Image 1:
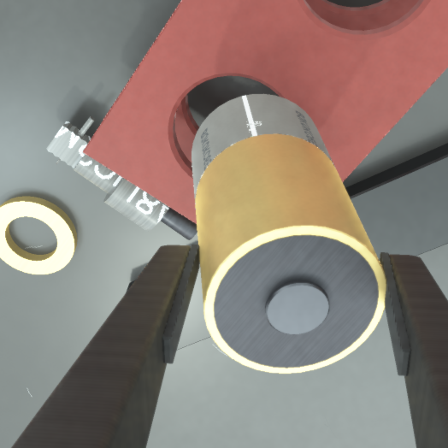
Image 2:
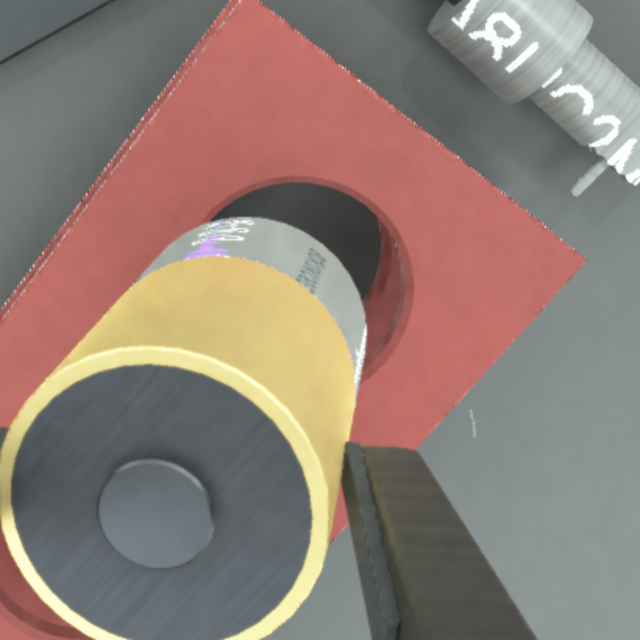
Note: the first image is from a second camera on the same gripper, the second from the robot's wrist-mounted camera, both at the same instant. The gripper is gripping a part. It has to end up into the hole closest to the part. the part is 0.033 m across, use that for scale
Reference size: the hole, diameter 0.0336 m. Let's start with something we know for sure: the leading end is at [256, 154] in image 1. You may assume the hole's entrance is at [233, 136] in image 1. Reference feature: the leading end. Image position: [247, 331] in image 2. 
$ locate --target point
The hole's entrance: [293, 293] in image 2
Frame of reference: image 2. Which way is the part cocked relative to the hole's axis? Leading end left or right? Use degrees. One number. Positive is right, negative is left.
10
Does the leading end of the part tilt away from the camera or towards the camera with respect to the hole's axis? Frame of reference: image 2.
Away
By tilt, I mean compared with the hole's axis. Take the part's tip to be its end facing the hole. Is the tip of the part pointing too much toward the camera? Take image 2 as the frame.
No
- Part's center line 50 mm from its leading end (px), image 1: [287, 269]
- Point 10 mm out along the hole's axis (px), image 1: [229, 152]
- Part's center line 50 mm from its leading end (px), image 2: [179, 467]
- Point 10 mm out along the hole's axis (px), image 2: [298, 312]
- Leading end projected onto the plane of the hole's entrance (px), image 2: [243, 303]
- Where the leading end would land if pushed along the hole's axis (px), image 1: [260, 131]
